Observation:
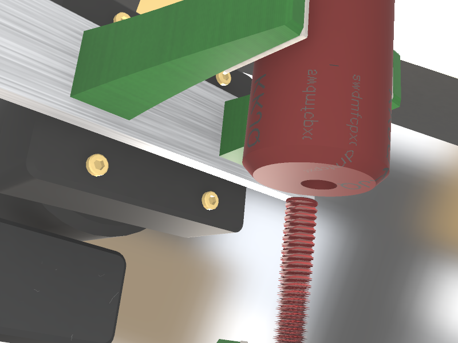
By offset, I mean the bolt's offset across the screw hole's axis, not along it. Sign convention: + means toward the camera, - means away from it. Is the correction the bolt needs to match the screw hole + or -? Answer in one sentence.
The correction is +.

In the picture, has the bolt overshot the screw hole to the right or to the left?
It has overshot to the left.

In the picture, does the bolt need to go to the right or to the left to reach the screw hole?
It needs to go to the right.
